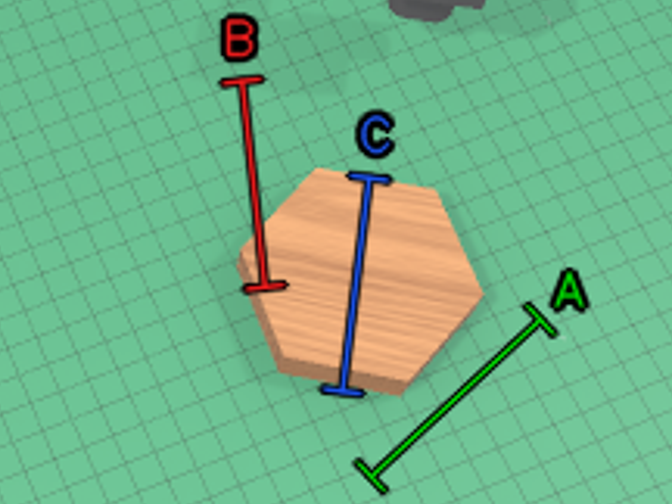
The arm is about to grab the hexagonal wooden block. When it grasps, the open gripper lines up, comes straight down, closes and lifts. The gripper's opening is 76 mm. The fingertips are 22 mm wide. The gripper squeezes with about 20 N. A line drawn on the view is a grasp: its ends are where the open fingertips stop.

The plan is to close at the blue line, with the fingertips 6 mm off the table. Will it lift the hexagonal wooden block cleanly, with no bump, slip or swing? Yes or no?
Yes
